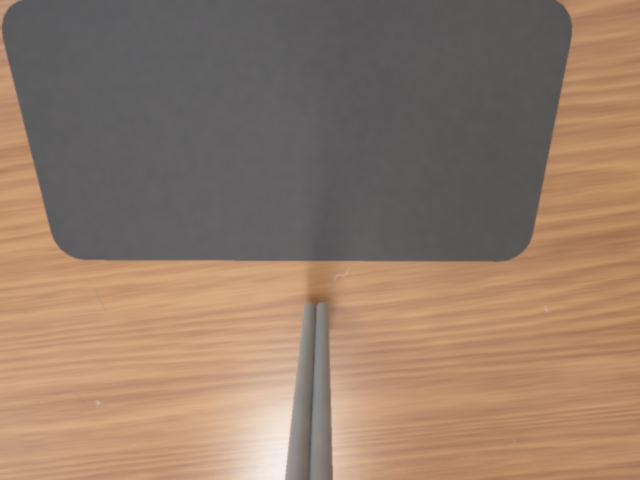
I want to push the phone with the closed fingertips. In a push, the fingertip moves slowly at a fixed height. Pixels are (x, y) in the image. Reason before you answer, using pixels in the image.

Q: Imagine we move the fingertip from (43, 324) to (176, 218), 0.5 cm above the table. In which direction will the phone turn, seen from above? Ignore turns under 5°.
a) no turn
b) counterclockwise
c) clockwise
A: Center of mass: (289, 143)
Looking along the push, its line passes 0.3 cm left of the center of mass.
The fingertip meets that side 53° from head-on, so it slides along it, and the force ends up left of the center of mass.
That turns it clockwise.
Answer: c
